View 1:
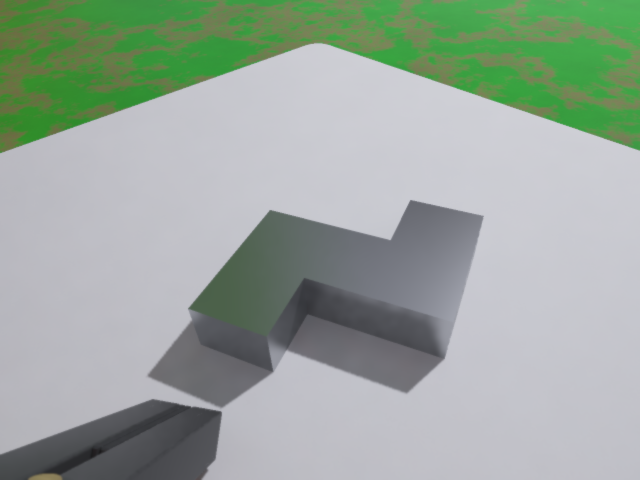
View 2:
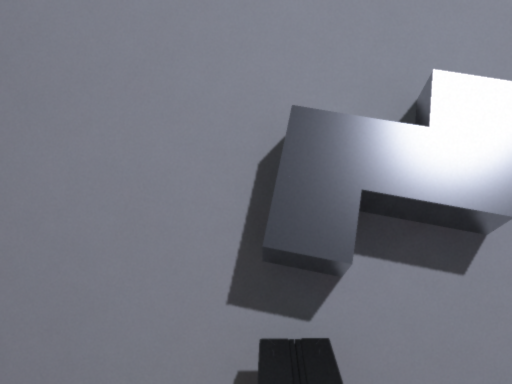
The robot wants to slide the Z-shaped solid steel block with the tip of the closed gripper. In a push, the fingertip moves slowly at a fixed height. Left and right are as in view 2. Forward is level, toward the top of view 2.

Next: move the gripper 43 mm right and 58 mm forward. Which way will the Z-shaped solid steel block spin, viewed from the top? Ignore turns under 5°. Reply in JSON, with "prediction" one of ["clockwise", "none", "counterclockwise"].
{"prediction": "counterclockwise"}

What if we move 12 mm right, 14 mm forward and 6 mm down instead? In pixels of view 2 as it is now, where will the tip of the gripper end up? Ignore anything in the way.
(328, 313)
